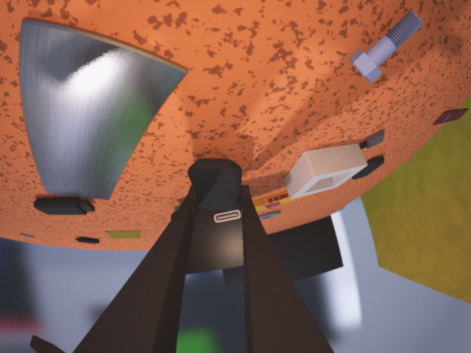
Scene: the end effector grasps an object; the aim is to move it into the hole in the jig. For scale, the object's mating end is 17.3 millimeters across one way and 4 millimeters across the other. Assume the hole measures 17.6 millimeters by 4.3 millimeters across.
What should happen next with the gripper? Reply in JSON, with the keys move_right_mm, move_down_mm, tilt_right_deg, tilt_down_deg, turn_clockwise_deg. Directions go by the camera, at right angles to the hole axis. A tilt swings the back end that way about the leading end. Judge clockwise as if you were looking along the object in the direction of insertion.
{"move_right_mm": 3.2, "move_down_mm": 2.4, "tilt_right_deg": -1, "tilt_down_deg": 9, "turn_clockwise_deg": -12}
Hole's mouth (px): (227, 216)
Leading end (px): (220, 207)
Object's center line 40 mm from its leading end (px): (215, 174)
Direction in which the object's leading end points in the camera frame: [0.00, 0.51, 0.86]
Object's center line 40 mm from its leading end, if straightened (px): (212, 187)
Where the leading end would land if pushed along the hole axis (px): (223, 213)
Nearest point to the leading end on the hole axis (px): (225, 210)
